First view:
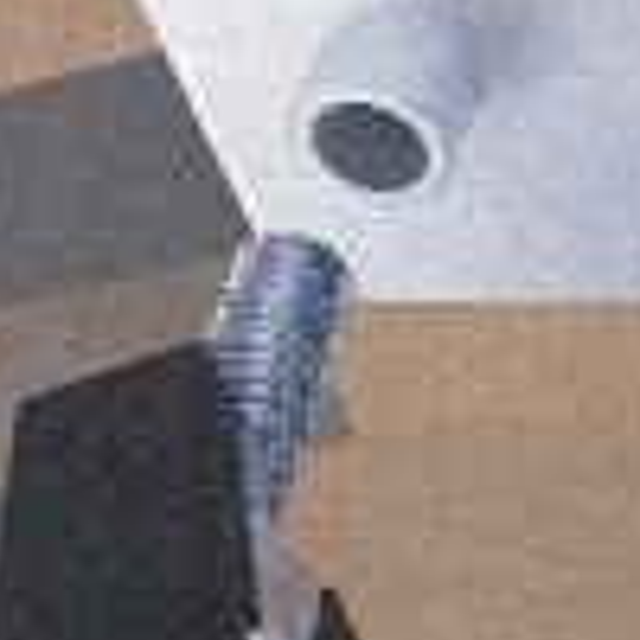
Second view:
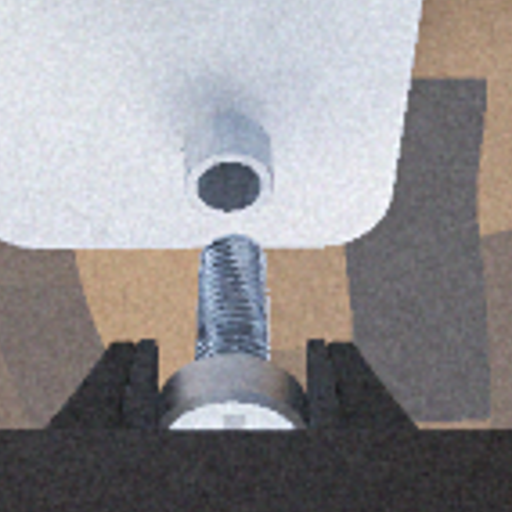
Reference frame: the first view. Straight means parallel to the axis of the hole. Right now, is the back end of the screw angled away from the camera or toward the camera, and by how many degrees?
Toward the camera, 5 degrees
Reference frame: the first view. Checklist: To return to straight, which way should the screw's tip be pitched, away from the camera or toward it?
The tip should be pitched 5° toward the camera.
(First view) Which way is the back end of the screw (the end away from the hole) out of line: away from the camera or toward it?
Toward it
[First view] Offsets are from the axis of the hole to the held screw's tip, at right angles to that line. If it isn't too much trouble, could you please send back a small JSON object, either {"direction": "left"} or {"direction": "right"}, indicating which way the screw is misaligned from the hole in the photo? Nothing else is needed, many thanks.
{"direction": "left"}
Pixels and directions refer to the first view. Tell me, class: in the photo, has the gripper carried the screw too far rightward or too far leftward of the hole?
It has carried it too far leftward.
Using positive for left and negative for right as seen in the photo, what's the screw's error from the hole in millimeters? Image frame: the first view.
+1 mm
